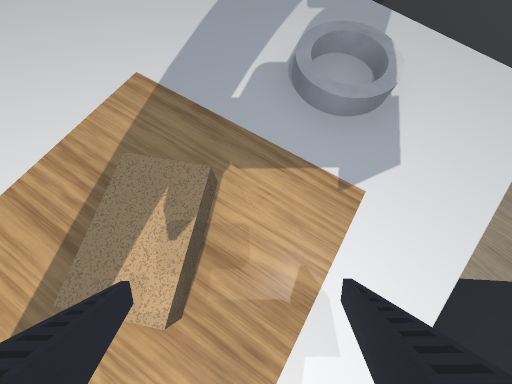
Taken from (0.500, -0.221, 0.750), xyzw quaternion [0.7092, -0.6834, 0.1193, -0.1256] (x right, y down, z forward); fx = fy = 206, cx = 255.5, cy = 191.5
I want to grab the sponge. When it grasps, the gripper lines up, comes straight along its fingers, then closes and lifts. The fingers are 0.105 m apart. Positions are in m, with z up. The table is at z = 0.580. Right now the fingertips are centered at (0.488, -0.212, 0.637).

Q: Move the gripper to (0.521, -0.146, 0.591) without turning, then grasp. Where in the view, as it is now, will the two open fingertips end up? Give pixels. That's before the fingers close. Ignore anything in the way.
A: (90, 233) and (227, 232)

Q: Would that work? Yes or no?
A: Yes

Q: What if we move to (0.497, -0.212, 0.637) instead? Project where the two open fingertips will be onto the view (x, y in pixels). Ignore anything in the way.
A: (136, 271) and (339, 269)

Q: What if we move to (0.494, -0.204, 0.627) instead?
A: (130, 277) and (319, 274)

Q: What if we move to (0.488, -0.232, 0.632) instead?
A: (174, 292) and (376, 290)
